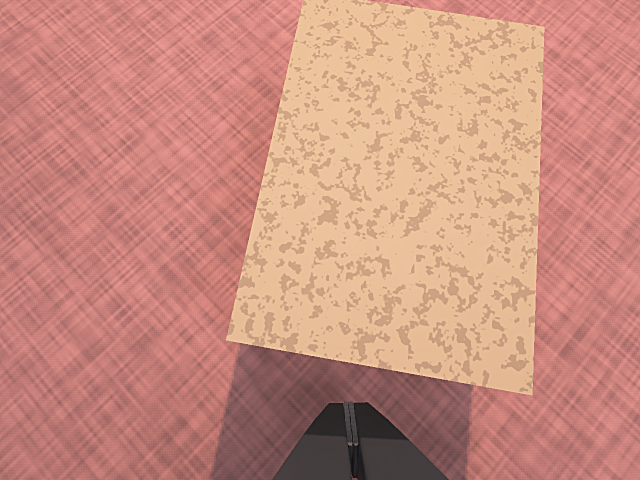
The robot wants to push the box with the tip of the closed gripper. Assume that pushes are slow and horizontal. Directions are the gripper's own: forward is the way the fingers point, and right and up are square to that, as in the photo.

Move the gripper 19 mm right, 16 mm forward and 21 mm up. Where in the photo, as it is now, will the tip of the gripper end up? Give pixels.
(402, 328)

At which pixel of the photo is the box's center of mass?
(389, 193)

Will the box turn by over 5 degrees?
Yes.
